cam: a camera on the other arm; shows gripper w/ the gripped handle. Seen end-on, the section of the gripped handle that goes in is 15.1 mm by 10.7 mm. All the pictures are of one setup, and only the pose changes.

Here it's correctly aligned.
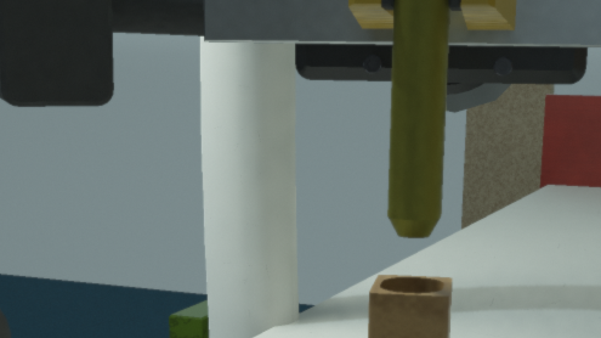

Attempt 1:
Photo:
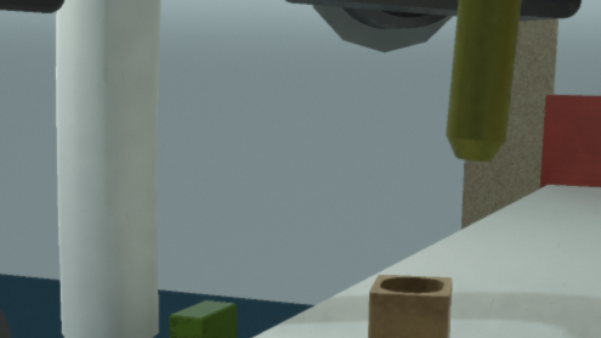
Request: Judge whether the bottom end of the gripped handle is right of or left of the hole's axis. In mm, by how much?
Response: 11 mm right

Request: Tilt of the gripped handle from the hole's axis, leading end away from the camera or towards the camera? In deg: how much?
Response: 0°
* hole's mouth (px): (412, 284)
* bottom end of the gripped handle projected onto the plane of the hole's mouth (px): (466, 297)

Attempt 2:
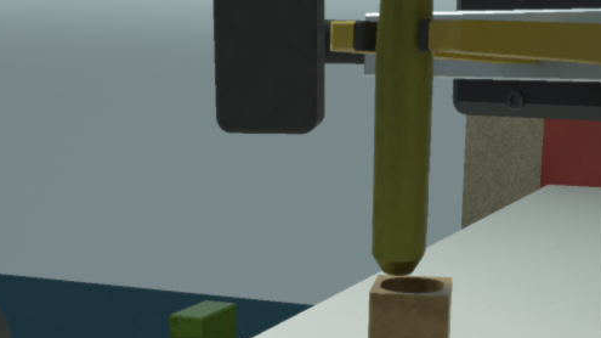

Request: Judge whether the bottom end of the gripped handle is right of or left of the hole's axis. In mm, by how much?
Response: 3 mm left

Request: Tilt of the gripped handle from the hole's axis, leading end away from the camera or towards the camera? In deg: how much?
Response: 9° away
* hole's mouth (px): (412, 284)
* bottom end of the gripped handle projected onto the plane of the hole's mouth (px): (398, 284)

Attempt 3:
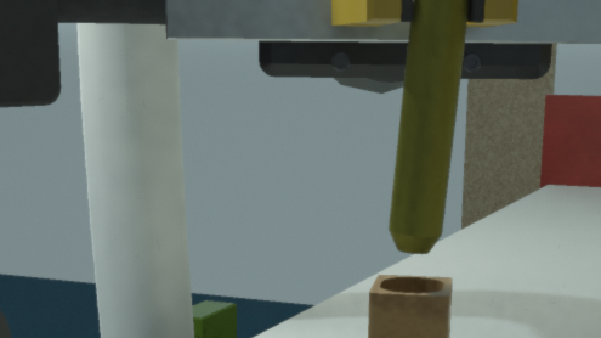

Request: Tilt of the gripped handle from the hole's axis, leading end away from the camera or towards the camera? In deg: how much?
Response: 1° away
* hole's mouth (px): (412, 284)
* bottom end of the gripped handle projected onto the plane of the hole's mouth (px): (412, 287)

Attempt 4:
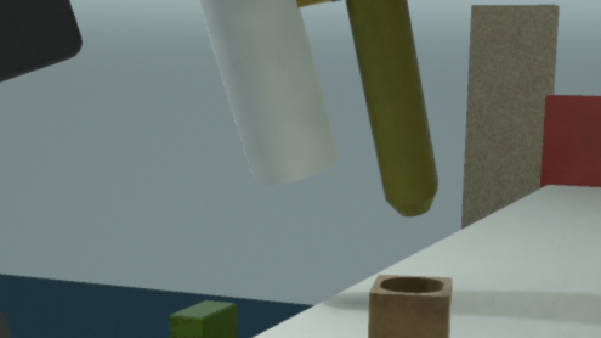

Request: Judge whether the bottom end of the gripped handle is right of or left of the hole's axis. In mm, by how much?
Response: 0 mm

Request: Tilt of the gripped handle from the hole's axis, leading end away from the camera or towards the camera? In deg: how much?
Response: 18° away
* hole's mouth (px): (412, 284)
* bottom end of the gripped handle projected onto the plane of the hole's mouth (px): (412, 284)

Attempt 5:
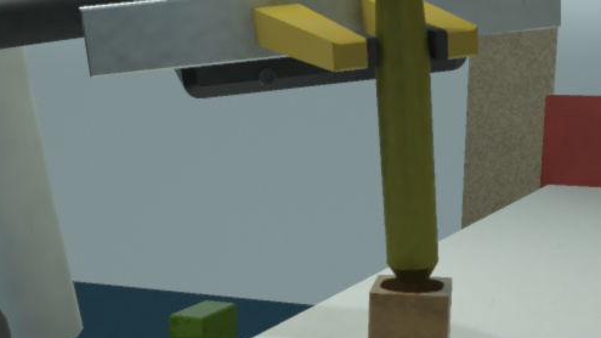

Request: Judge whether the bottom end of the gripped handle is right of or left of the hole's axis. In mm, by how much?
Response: 0 mm

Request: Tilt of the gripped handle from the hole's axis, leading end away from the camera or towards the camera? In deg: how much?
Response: 8° away
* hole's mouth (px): (412, 284)
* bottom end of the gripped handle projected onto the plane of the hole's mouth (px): (413, 280)

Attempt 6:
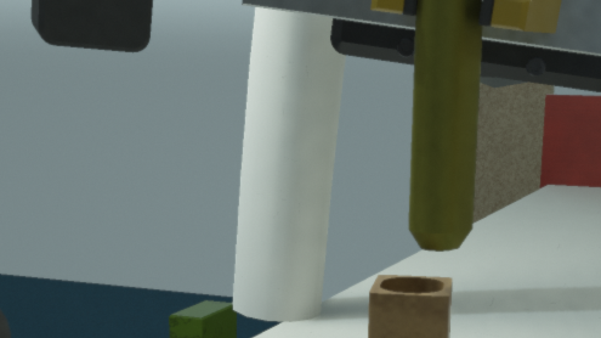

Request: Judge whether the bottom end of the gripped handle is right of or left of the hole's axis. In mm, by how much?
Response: 5 mm right

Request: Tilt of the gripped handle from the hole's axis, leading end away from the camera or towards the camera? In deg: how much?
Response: 0°
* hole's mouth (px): (412, 284)
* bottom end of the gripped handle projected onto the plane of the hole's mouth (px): (438, 286)

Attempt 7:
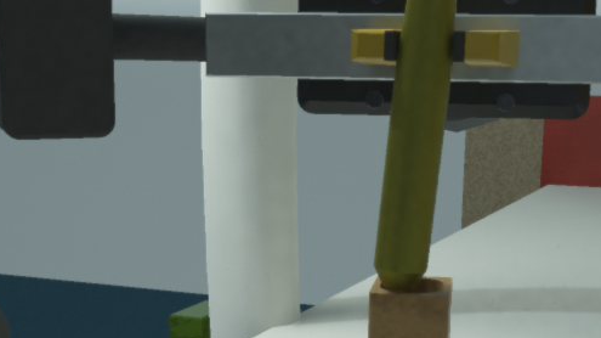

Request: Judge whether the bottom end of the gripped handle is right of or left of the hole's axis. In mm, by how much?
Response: 3 mm left
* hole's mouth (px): (412, 284)
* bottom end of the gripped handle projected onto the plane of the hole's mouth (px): (398, 287)
